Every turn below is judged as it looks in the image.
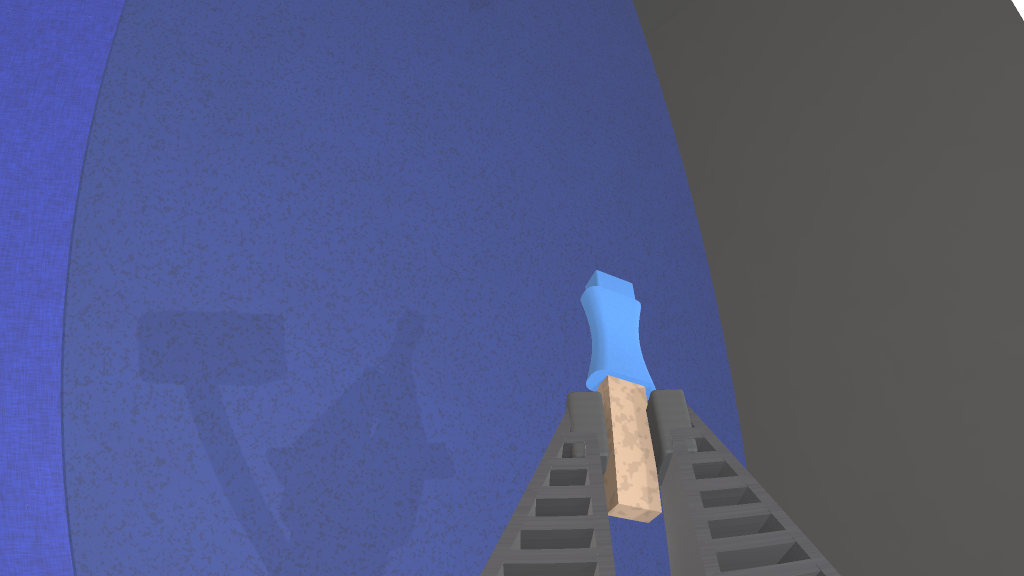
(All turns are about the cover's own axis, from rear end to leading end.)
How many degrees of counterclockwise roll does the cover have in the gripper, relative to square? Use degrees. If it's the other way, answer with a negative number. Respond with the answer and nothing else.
-23
